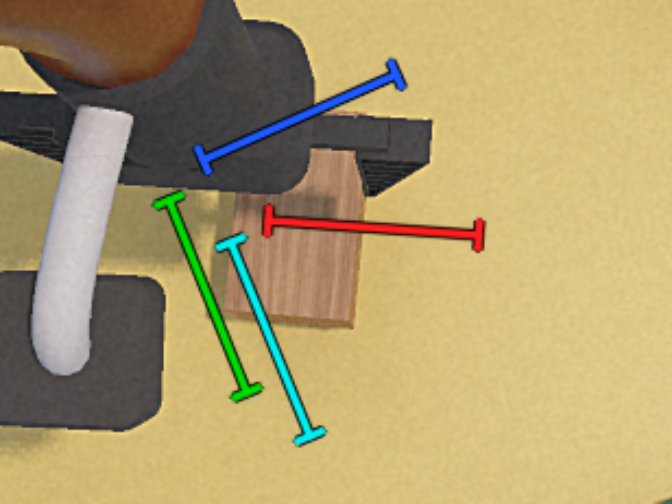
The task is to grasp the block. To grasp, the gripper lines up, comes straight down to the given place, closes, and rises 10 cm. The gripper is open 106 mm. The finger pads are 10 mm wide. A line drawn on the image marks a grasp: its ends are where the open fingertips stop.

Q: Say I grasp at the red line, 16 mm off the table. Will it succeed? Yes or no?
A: No
